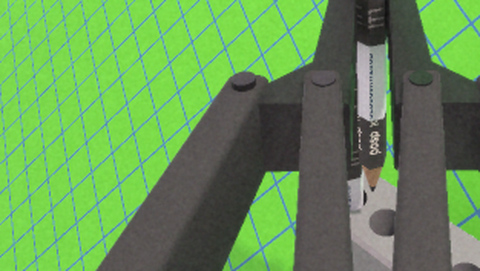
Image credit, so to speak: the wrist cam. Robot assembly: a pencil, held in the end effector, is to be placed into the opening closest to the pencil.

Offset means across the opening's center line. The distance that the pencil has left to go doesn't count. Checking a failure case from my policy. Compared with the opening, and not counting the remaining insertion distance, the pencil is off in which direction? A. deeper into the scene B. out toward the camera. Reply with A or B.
A
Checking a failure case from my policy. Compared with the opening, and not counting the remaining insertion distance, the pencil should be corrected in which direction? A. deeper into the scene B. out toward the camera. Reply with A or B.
B
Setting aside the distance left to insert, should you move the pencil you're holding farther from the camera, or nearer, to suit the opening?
Nearer
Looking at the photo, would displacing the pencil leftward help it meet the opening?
No
